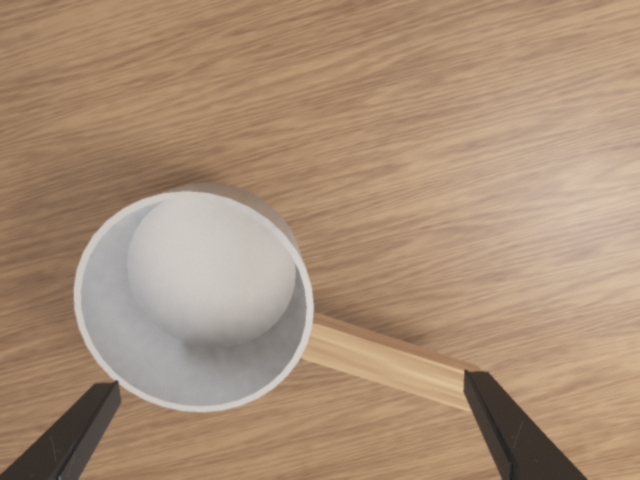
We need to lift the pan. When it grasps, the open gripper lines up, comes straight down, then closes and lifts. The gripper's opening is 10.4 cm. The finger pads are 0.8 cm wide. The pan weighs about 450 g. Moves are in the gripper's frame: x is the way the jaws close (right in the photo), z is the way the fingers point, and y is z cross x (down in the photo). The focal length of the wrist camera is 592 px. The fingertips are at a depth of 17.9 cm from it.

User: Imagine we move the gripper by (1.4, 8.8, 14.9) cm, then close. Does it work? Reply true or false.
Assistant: false

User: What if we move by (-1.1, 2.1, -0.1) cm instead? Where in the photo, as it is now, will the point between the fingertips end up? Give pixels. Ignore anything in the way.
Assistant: (260, 446)

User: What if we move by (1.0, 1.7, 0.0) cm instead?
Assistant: (326, 432)

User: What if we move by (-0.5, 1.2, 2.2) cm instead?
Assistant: (280, 382)

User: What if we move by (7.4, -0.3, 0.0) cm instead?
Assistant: (538, 368)

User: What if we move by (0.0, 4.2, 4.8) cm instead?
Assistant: (300, 416)

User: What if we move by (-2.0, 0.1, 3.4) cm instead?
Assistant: (239, 340)

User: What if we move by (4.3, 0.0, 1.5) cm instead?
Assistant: (424, 357)

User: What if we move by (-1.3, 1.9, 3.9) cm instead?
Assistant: (263, 377)
